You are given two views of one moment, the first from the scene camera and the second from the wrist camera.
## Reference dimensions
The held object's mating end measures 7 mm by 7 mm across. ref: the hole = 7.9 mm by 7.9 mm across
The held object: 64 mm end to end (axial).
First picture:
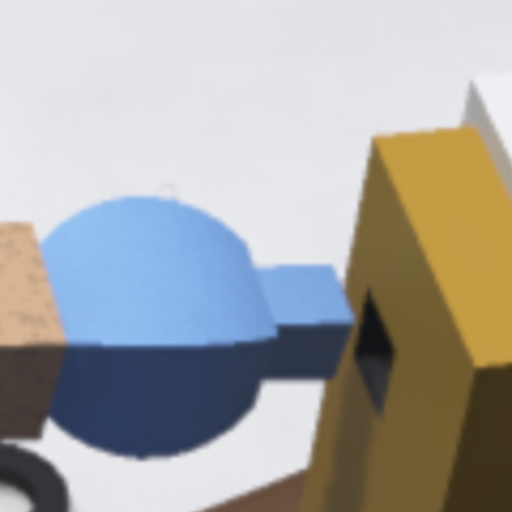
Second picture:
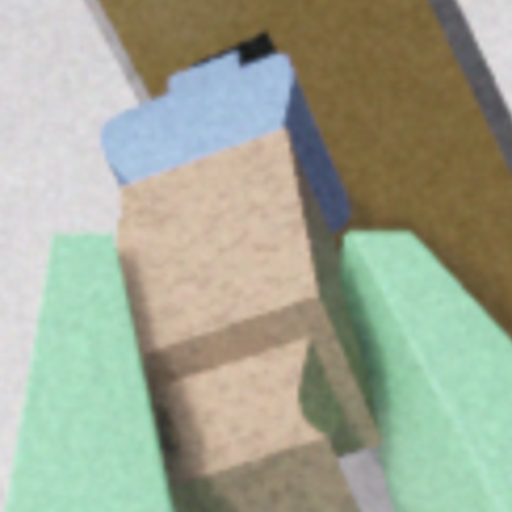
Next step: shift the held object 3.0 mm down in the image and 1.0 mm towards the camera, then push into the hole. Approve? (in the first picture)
Not yet. Tilt the held object's rear end 4.4° down in the image and 2.9° away from the camera, pivoting on its tip. Twist it 3.2° counterclockwise, as seen from its rear end. Then make that move, and slide it straight in.

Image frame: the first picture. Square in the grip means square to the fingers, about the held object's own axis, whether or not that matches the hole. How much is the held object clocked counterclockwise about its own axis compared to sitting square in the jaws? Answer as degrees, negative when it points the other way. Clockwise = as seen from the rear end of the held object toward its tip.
24.3
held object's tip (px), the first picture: (334, 322)
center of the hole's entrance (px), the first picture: (374, 353)
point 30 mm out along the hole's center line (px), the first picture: (29, 392)
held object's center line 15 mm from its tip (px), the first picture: (165, 327)
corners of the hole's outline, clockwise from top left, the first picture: (367, 287), (394, 350), (380, 419), (353, 357)
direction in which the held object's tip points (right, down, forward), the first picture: [0.99, -0.05, 0.15]
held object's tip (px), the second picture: (216, 94)
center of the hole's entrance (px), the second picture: (246, 82)
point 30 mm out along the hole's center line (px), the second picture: (286, 247)
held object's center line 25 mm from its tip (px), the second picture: (228, 211)
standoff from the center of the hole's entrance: 2.9 mm
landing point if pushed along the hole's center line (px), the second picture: (213, 81)
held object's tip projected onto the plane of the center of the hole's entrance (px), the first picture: (367, 318)
